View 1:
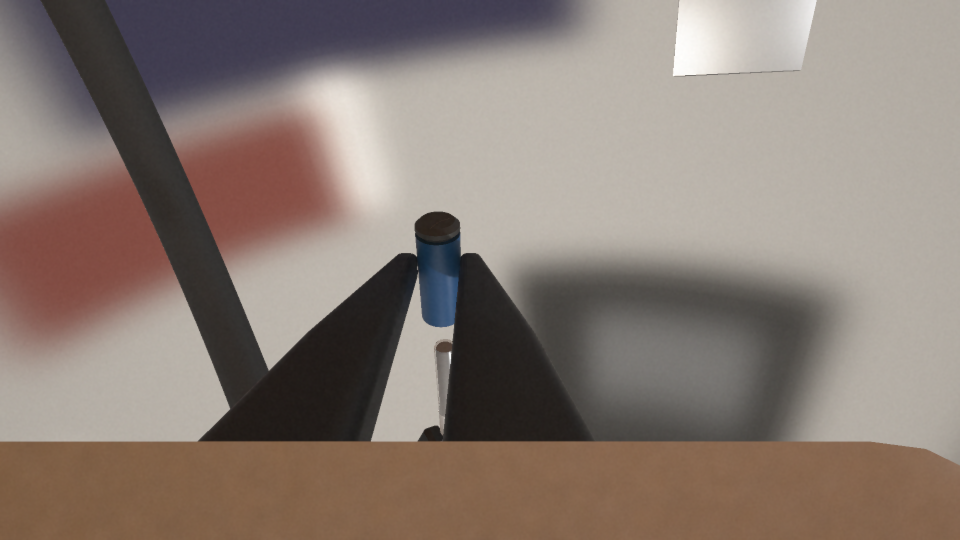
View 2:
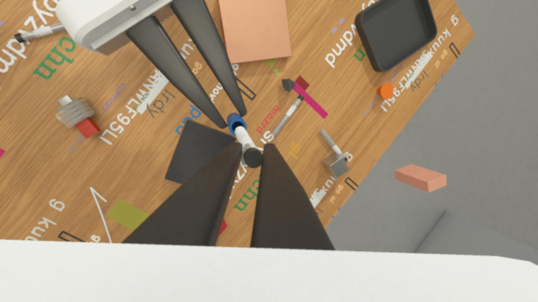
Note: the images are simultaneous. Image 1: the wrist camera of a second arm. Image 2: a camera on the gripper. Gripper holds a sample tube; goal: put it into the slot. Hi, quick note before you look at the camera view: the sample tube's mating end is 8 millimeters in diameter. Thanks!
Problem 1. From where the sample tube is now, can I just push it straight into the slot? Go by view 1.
Yes. It's lined up and straight, so slide it straight in.

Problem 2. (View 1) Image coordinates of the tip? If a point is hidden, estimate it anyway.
(444, 345)

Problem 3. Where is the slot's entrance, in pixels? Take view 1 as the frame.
(442, 313)

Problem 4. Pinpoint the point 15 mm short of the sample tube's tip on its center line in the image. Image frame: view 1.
(446, 374)

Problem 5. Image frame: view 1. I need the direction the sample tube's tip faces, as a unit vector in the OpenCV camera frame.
[-0.01, -0.82, -0.57]

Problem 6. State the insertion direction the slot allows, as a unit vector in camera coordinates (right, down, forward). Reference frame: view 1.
[0.00, -0.82, -0.57]

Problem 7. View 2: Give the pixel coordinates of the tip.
(240, 131)

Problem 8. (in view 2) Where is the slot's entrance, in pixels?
(237, 127)

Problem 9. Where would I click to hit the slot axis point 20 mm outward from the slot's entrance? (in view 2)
(240, 132)

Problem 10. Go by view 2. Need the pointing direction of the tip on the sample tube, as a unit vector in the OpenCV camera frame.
[-0.19, -0.26, 0.95]

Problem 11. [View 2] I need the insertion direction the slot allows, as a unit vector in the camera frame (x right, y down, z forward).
[-0.19, -0.26, 0.95]

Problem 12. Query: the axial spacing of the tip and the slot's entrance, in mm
15.3

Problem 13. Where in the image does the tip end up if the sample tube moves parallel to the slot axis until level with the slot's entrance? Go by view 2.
(238, 127)

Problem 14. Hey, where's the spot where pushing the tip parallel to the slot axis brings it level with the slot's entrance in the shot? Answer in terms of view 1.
(442, 313)
